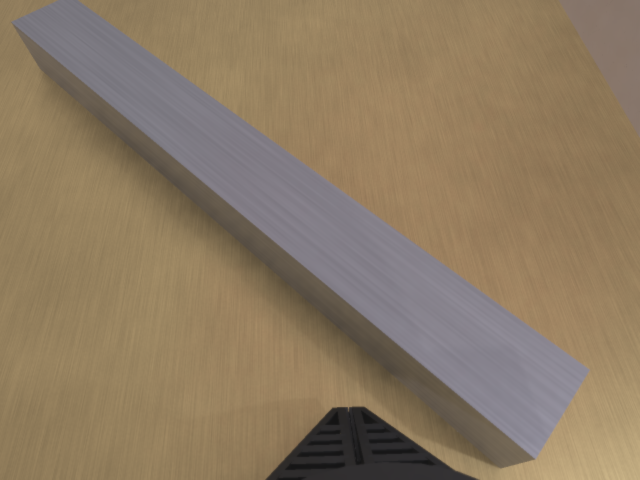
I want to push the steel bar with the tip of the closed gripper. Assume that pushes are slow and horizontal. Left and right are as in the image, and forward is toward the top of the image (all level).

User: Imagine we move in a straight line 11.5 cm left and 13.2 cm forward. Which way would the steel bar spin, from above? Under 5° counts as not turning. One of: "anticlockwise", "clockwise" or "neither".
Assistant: neither

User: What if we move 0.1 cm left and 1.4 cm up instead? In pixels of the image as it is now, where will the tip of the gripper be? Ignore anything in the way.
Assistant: [347, 403]

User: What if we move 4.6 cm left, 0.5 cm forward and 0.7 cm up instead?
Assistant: [189, 389]

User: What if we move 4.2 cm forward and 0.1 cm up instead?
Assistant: [344, 284]
